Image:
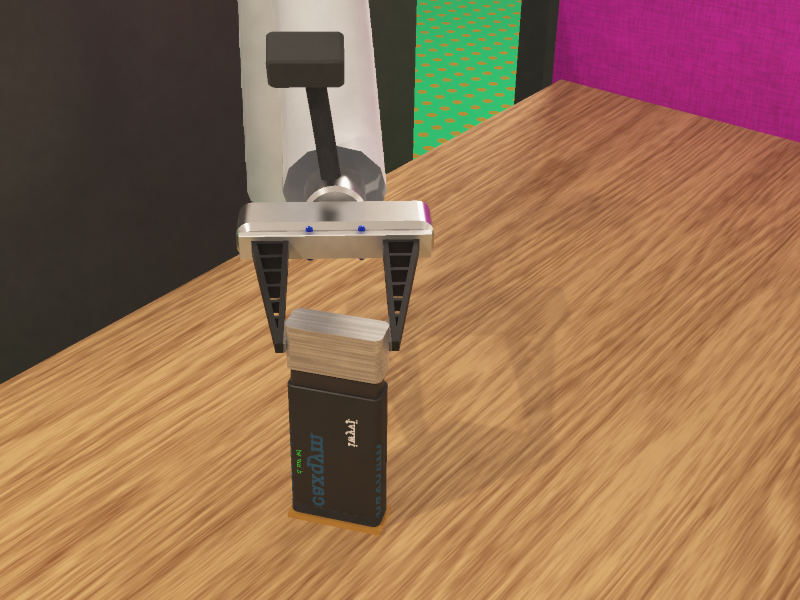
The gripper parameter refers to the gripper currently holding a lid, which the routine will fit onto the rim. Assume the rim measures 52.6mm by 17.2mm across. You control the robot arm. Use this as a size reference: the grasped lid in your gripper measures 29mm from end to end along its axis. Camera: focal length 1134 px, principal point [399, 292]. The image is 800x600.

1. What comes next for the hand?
It's lined up and straight, so push it straight on.
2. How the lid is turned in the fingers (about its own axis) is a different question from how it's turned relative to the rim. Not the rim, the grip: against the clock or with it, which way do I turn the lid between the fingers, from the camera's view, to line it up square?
against
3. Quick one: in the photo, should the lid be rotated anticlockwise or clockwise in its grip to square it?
It should be rotated anticlockwise in its grip.
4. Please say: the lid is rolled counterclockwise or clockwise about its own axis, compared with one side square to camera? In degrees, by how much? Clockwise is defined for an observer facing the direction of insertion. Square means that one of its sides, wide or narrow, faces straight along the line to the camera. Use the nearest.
Clockwise, 18°
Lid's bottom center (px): [337, 366]
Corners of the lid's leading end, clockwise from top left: [297, 348], [390, 364], [380, 385], [284, 368]
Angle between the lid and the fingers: 90°
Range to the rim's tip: 65.2 cm
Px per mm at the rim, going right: 1.7
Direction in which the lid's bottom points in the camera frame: [-0.02, 0.86, 0.52]
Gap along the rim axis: 1.7 mm
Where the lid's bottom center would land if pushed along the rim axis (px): [337, 369]
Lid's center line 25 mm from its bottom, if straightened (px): [337, 329]
